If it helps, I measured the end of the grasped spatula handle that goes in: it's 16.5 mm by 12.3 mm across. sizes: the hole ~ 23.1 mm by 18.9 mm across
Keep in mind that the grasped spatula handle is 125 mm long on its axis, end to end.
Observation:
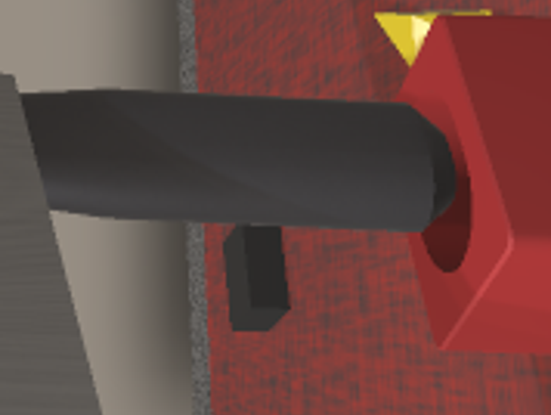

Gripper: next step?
It's lined up and straight, so slide it straight in.
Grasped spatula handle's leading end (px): (441, 168)
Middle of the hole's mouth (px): (437, 179)
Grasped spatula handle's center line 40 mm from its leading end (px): (127, 153)
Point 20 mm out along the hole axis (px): (281, 174)
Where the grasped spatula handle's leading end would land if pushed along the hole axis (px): (443, 168)
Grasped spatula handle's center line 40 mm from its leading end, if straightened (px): (126, 158)
